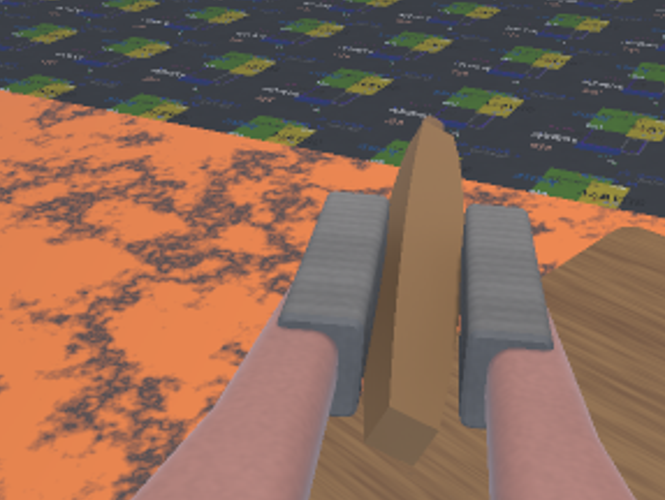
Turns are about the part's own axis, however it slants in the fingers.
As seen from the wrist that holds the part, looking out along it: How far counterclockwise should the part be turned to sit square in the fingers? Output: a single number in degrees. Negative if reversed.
25

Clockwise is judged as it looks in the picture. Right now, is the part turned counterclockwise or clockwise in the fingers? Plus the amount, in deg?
25° clockwise

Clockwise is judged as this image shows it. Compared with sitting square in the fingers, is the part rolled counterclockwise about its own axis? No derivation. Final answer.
no

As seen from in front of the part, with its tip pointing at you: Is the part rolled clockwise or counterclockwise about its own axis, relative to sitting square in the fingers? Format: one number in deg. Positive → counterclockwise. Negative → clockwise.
25
